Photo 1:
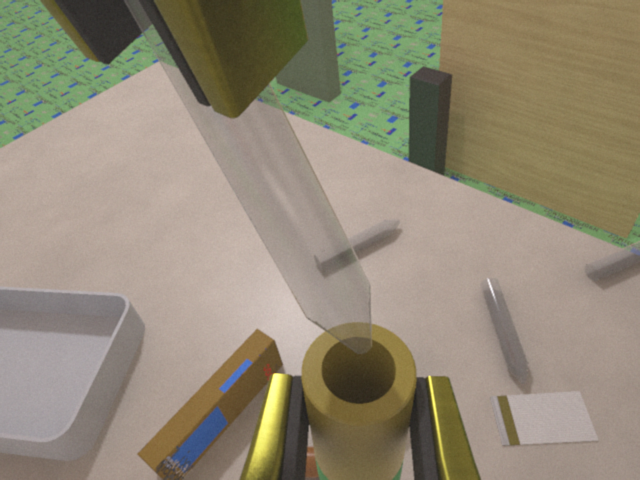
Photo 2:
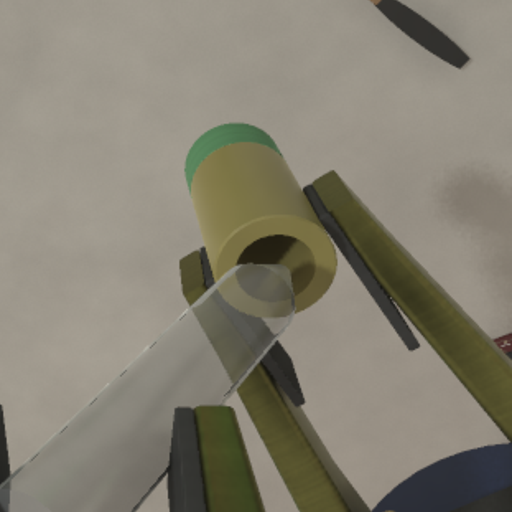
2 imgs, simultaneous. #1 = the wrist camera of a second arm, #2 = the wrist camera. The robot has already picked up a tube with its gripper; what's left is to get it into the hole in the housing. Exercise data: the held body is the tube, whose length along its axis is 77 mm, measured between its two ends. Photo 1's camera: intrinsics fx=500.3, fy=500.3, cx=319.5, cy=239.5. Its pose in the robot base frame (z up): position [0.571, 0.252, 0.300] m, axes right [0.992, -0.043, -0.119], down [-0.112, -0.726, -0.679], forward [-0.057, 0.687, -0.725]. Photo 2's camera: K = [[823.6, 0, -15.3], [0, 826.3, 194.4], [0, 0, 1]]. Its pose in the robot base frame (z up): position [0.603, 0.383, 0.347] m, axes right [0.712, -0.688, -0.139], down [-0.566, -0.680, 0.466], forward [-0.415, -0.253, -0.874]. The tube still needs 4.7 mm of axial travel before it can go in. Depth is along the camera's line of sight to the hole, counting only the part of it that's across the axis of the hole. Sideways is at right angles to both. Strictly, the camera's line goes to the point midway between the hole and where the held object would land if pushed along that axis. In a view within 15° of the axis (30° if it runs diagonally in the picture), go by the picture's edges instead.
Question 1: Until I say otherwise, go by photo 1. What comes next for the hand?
Tilt the tube's tail end 24° to the right and 22° nearer to the camera, pivoting on its tip. Move the tube 1.0 mm to the left and 1.6 mm nearer to the camera. Then guide it straight in.
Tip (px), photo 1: x=363, y=348
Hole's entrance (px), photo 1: x=358, y=368
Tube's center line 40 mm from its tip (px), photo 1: x=260, y=156
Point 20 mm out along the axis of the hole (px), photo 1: x=358, y=305
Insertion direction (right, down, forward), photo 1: [0.06, 0.69, 0.72]
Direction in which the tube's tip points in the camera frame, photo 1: [0.44, 0.83, 0.34]
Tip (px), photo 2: x=281, y=273
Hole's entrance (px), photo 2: x=275, y=269
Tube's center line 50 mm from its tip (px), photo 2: x=145, y=417
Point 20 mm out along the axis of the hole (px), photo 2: x=301, y=331
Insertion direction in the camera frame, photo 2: [0.10, -0.42, 0.90]
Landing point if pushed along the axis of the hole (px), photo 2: x=275, y=259
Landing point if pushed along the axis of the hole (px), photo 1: x=363, y=361
